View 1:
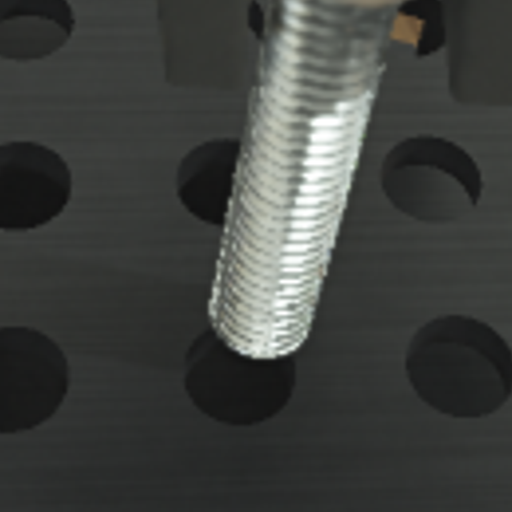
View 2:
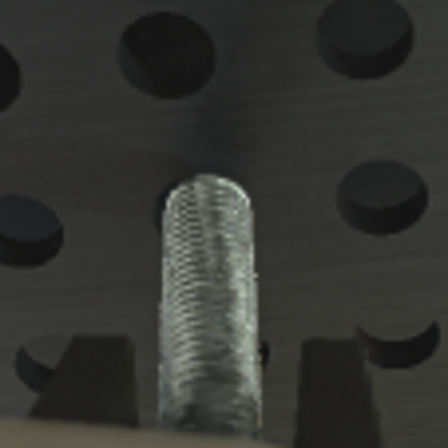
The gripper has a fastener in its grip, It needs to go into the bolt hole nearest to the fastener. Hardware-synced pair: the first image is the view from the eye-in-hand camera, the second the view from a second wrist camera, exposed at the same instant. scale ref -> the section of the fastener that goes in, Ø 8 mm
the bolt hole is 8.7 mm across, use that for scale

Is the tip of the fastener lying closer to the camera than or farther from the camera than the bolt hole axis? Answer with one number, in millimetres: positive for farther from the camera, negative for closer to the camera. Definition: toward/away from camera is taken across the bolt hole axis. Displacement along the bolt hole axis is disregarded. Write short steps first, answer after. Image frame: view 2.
View 2: leading end at (208, 210), bolt hole at (198, 215)
View 1: leading end at (260, 316), bolt hole at (239, 372)
Let g be the gap along the axis, d the offset away from view 2's camera, and s the offset to the right in view 2
s ≈ 0.8 mm
In view 2 it looks -0.5 mm out along the axis: 0.6 g + 0.8 d = -0.5
In view 1 it looks 4.3 mm out along the axis: 0.45 g - 0.89 d - 0.04 s = 4.3
Solving: g = 3.4 mm, d = -3.2 mm
Answer: -3.2
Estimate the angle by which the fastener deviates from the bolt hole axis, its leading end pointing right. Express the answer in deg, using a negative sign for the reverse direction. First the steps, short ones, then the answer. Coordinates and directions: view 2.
Leading end at (208, 210)
30 mm back along its center line: (209, 416)
If it were straight, that would be at (189, 442)
The difference has a component of 17.8 px right
At about 13.1 px/mm, that's 17.8 / 13.1 = 1.4 mm
Its rear end leans asin(1.4 / 30) = 3° that way, so its leading end points left
Answer: -3
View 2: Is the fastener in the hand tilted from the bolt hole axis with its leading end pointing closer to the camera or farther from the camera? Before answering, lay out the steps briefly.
If it were straight, the fastener would be seen about 37° from end-on
It's seen about 31° from end-on
Its rear end leans 37 - 31 = 6° closer to the camera, so its leading end points farther from the camera
Answer: Farther
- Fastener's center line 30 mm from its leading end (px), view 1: (322, 51)
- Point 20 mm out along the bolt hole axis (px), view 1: (258, 233)
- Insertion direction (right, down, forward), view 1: [-0.08, 0.66, 0.75]
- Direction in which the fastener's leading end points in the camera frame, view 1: [-0.14, 0.71, 0.69]
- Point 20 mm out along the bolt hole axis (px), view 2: (186, 356)
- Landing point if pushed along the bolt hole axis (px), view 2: (209, 189)
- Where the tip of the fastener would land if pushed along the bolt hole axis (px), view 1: (256, 337)
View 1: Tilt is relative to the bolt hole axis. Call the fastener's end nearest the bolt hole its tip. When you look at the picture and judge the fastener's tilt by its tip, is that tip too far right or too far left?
The tip is too far left.
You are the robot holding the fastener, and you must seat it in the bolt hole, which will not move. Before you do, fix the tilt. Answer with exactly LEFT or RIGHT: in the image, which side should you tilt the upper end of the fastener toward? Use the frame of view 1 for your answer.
LEFT
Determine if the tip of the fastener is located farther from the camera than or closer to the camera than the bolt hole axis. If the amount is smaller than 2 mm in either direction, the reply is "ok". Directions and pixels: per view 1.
Farther
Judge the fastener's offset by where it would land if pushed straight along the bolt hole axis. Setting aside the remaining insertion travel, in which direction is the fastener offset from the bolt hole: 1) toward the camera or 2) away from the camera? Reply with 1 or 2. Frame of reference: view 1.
2
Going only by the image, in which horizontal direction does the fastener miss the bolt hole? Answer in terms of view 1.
Rightward
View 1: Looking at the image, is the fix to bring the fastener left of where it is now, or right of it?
The fix is to bring it left.
